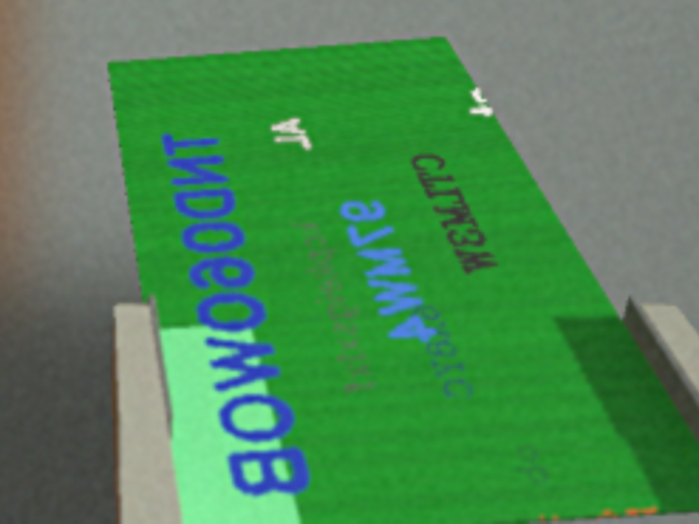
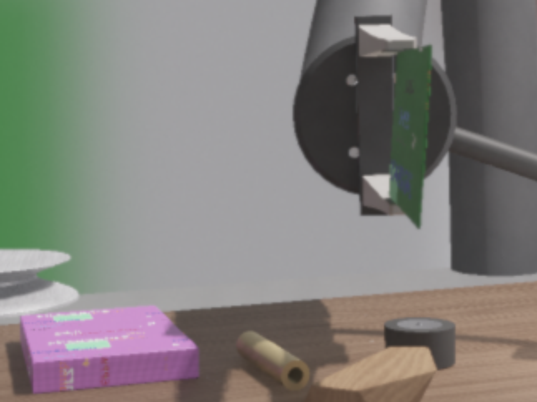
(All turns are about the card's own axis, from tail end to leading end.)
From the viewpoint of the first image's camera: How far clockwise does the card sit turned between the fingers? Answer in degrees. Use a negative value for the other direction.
-5.1
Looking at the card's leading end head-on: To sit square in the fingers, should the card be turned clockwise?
no
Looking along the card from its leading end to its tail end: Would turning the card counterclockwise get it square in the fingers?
yes
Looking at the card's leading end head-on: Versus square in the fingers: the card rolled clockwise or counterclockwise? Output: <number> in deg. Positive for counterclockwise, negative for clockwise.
-5.1
